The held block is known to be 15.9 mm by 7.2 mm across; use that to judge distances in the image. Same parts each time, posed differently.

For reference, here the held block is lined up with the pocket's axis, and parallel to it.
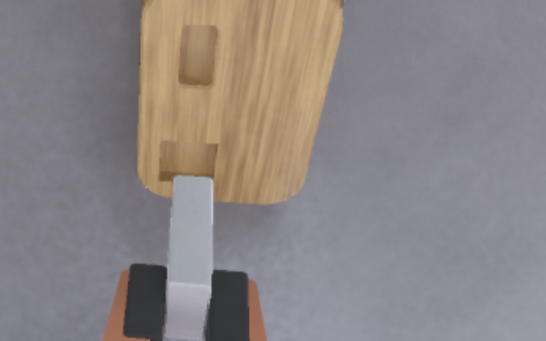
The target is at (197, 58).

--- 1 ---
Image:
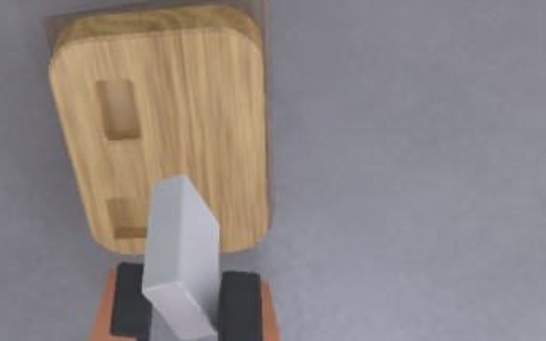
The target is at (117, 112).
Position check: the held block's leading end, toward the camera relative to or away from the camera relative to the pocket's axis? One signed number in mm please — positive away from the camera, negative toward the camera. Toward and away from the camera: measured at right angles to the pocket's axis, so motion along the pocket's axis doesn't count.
-1.4
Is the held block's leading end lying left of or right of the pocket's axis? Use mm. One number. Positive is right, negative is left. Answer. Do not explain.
15.8
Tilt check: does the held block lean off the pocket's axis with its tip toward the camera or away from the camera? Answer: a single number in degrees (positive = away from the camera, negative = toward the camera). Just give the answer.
0
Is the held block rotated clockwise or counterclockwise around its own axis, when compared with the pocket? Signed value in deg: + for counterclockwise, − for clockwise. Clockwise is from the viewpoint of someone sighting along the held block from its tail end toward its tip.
21

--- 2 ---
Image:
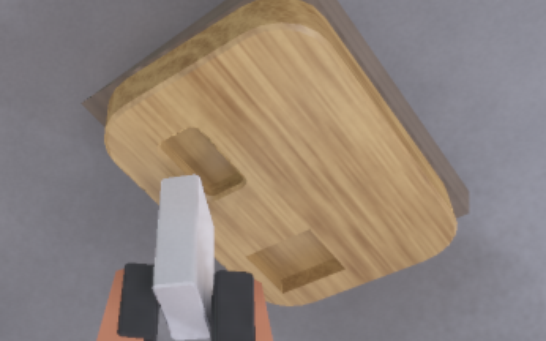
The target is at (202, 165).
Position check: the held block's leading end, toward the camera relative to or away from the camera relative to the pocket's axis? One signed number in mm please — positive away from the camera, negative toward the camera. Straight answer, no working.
7.2
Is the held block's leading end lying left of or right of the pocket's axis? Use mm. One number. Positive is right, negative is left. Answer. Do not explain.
-2.5
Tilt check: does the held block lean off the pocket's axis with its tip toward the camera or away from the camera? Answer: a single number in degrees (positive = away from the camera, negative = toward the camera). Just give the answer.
-1
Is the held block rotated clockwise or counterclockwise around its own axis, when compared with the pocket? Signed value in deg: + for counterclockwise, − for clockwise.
-24

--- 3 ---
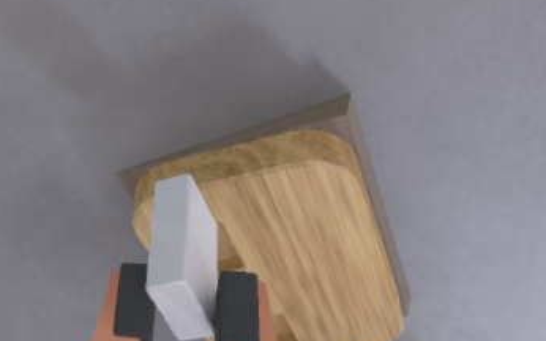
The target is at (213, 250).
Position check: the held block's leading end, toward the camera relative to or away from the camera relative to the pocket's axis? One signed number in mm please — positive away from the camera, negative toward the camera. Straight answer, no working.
-15.7
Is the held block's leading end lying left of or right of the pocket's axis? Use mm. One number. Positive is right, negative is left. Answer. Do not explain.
-5.3
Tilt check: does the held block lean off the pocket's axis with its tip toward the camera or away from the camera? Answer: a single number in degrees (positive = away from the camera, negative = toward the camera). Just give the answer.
3
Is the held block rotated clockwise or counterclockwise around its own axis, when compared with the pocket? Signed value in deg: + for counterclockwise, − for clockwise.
0

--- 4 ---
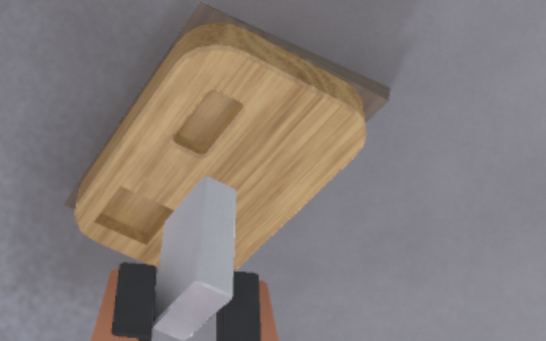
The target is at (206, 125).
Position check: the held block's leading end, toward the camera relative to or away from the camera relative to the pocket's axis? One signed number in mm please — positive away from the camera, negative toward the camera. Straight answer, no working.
0.4
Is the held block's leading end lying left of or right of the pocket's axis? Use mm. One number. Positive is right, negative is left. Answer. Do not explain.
-0.2
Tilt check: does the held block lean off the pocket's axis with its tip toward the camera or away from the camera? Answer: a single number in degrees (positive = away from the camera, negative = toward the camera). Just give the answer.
0
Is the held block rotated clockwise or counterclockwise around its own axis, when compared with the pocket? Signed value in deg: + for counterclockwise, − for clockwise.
0
